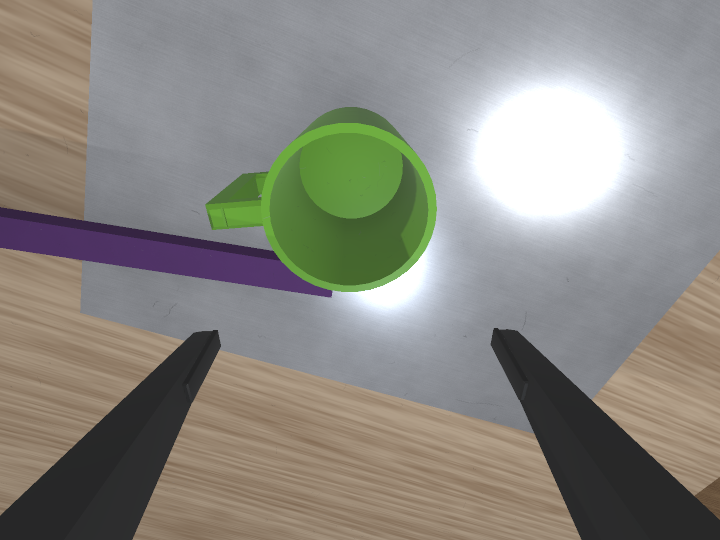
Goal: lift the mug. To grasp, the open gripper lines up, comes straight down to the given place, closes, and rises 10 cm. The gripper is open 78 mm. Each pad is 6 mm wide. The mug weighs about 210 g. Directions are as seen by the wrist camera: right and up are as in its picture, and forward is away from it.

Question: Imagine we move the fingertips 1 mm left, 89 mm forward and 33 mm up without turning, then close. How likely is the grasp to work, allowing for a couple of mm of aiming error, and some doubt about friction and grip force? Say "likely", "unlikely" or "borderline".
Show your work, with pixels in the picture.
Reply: Open fingertips: [281, 243] and [430, 243]
Their height above the table: 62 mm
Way in: clear.
The fingers overlap it by 34 mm from their tips.
They meet a corner or a slope.
That's too steep for friction to hold.
Answer: unlikely

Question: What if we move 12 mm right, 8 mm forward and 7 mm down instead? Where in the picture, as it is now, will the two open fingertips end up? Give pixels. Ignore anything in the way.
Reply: [268, 354] and [520, 352]

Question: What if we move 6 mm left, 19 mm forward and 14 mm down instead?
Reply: [224, 368] and [454, 367]

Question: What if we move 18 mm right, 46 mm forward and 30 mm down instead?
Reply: [305, 390] and [495, 388]
